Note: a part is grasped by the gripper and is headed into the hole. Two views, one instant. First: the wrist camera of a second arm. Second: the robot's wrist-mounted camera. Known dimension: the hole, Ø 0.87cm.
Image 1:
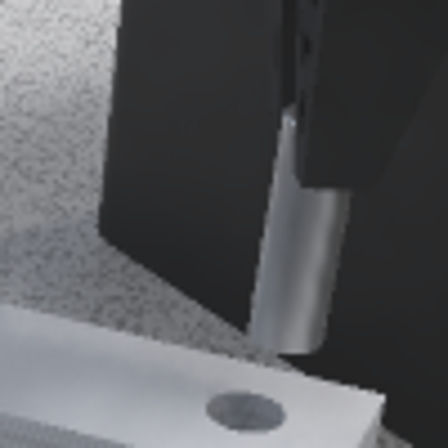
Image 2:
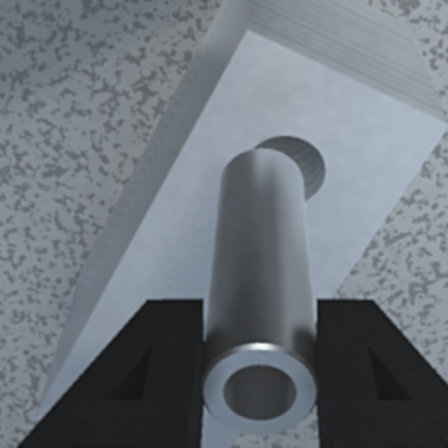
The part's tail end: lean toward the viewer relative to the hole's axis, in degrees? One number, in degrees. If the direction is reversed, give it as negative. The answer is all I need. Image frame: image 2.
0
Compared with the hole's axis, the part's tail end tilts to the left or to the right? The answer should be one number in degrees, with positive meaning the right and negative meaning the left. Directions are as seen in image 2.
0
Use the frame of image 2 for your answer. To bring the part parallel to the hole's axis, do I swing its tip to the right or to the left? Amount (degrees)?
0°
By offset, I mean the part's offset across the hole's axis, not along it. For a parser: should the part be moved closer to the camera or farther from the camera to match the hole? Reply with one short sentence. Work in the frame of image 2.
It should be moved farther from the camera.
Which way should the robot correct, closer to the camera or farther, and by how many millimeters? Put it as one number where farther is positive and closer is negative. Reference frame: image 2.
+3.6 mm
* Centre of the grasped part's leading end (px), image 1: (285, 337)
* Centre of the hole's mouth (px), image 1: (245, 412)
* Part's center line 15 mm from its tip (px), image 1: (308, 206)
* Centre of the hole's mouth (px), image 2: (284, 171)
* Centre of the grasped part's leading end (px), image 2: (261, 184)
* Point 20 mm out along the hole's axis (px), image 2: (291, 303)
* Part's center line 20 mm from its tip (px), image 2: (260, 340)
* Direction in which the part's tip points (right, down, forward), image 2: [0.01, -0.36, 0.93]
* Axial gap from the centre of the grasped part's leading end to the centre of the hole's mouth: 7.9 mm
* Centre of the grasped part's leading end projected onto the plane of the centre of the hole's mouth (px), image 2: (261, 142)
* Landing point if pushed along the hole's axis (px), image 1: (274, 400)
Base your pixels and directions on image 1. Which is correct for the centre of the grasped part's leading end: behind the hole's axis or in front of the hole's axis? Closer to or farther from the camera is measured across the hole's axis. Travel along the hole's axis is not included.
Behind
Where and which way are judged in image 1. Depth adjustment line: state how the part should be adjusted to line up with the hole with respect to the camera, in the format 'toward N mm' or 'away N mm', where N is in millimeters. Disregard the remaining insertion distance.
toward 3.3 mm
